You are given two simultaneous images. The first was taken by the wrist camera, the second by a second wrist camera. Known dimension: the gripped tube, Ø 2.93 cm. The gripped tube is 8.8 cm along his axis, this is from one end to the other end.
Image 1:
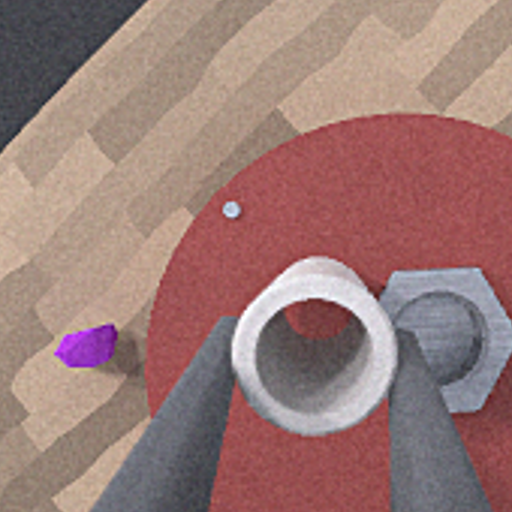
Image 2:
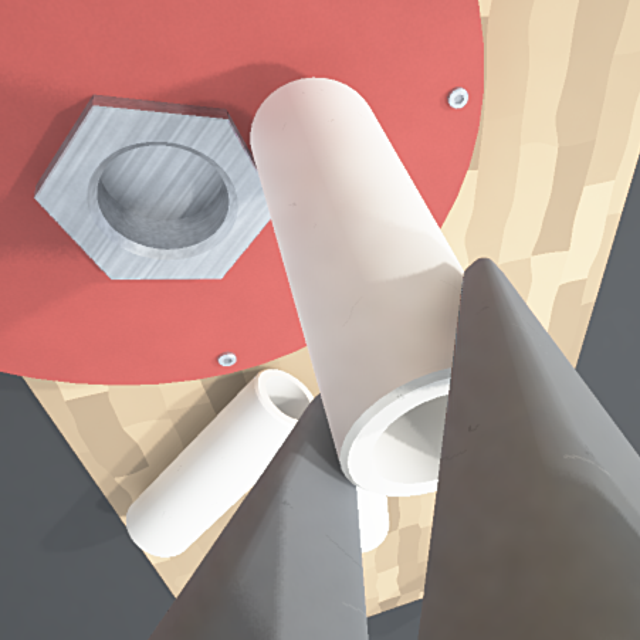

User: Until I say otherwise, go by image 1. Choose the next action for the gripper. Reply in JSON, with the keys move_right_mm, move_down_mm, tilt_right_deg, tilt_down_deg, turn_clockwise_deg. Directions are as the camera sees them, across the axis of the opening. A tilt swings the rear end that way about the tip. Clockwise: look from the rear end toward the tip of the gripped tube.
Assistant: {"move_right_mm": 38.3, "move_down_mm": 13.8, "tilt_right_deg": 0, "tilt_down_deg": 0, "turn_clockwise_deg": 0}
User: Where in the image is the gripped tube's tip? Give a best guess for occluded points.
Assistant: (318,305)
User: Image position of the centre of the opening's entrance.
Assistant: (438,343)
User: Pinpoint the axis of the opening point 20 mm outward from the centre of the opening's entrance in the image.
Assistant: (450,353)
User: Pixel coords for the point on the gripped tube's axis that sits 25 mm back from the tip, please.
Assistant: (317,315)
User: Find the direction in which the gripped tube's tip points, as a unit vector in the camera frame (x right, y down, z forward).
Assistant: [0.08, 0.12, 0.99]
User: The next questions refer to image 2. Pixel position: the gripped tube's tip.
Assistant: (315,140)
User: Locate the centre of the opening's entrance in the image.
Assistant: (166,205)
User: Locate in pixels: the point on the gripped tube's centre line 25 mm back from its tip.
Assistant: (340,198)
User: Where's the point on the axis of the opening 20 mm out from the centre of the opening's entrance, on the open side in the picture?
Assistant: (170,254)
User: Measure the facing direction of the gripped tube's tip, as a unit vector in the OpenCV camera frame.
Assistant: [-0.35, -0.69, 0.63]
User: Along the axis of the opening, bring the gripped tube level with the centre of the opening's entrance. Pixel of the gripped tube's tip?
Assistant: (307,121)
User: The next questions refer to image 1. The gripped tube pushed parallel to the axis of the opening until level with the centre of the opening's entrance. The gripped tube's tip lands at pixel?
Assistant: (318,302)
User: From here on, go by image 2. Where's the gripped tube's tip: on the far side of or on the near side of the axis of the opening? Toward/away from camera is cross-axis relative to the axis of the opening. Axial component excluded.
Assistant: Near side
